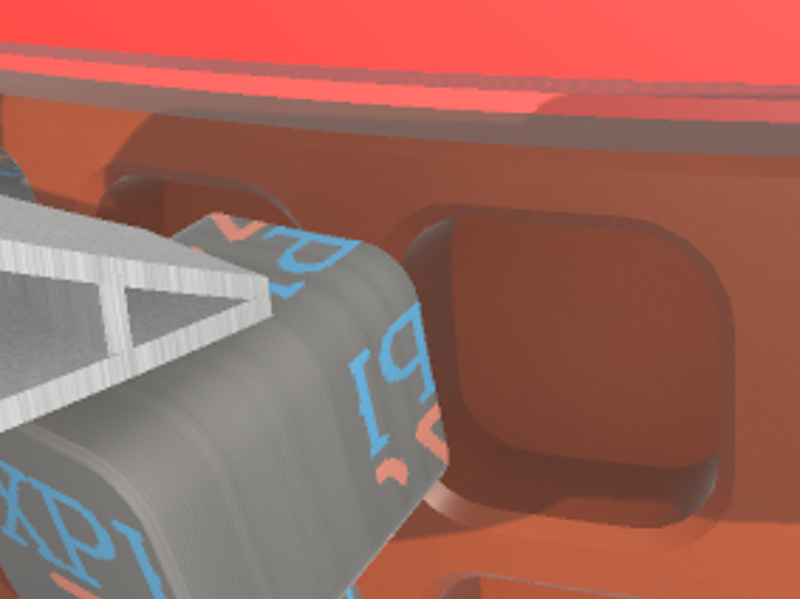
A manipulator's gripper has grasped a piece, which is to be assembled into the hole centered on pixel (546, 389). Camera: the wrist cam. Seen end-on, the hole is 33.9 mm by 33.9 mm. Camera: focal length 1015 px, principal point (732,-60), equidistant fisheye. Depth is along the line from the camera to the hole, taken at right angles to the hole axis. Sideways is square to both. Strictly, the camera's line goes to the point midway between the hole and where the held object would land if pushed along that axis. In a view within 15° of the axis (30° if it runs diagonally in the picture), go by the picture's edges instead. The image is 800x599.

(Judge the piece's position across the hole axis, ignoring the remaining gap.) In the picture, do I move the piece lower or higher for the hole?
Move it lower in the picture.
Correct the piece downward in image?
Yes
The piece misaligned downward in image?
No
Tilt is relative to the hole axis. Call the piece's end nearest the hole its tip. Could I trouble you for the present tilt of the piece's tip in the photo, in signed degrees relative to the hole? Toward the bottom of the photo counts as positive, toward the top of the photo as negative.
-3°
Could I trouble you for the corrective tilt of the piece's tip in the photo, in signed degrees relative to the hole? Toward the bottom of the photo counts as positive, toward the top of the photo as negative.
+3°
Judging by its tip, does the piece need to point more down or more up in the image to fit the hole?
down
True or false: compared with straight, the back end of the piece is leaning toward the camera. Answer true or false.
false
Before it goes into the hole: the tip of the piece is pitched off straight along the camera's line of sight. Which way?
Toward the lens
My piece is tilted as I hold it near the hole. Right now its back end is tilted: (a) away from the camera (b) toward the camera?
a
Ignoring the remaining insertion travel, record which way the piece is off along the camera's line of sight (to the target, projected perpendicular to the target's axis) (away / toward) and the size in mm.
Away, 8.0 mm
